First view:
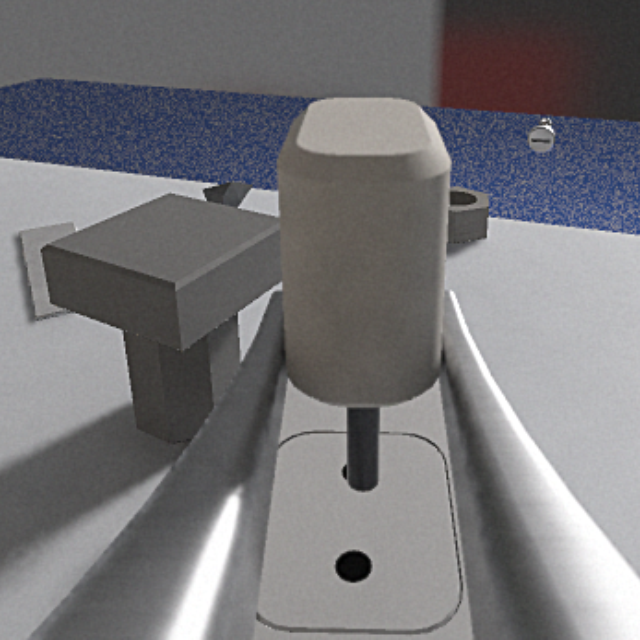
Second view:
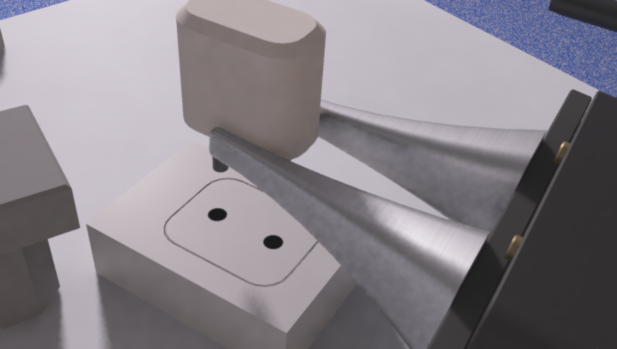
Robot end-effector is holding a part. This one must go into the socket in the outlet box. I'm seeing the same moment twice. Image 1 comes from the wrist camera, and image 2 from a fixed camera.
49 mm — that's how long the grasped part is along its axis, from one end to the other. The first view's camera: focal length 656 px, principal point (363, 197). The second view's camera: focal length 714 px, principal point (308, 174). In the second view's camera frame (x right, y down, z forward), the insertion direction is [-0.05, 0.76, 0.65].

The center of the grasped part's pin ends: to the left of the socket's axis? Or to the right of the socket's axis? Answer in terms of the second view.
right
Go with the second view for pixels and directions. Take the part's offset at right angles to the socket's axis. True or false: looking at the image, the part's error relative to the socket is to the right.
True
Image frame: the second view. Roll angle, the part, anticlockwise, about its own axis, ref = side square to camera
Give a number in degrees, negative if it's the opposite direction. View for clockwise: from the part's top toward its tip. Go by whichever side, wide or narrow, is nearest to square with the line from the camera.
-33.8
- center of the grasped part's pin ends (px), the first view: (363, 435)
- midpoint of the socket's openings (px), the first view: (355, 514)
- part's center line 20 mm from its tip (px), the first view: (363, 321)
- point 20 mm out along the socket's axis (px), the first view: (355, 414)
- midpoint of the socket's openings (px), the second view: (244, 228)
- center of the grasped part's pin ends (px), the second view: (250, 181)
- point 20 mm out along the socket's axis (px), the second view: (244, 173)
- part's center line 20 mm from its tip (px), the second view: (250, 120)
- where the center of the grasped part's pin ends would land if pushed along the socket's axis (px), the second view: (250, 227)
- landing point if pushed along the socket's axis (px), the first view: (362, 519)
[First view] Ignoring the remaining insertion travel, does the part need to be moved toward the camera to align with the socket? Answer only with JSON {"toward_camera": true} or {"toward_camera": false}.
{"toward_camera": false}
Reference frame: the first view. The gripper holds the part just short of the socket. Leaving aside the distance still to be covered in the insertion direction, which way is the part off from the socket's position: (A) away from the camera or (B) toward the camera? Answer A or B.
B
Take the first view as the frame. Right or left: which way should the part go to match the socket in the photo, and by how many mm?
Left, 1.2 mm
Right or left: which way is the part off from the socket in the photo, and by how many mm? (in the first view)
Right, 1.2 mm
